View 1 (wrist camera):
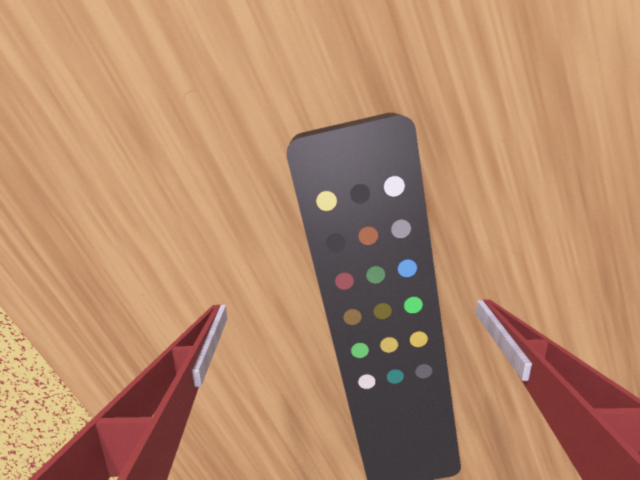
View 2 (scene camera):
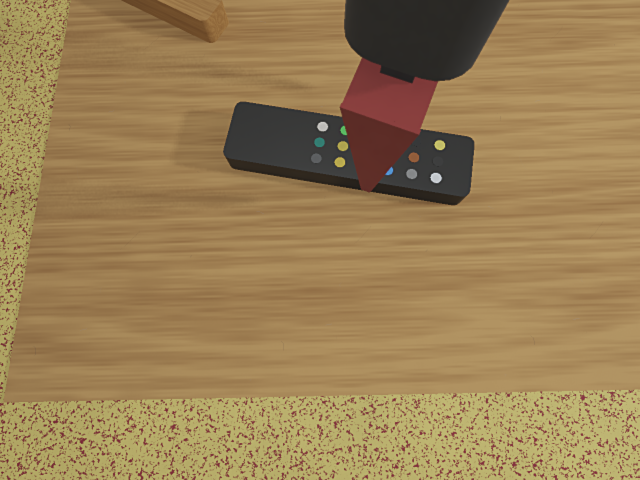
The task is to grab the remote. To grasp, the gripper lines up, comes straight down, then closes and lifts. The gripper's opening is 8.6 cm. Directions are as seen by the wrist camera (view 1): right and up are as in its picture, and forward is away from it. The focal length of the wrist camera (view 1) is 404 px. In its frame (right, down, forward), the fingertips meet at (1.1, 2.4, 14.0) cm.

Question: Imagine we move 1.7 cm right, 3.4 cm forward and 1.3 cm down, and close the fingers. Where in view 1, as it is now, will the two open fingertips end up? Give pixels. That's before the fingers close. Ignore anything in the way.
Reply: (284, 328) and (484, 324)

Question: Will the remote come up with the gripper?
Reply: Yes

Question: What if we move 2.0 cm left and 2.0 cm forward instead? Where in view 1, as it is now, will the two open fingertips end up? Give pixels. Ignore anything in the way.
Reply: (187, 301) and (404, 297)

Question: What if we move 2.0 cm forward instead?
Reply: (238, 302) and (456, 298)

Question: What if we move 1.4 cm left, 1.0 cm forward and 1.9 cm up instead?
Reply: (196, 254) and (429, 250)
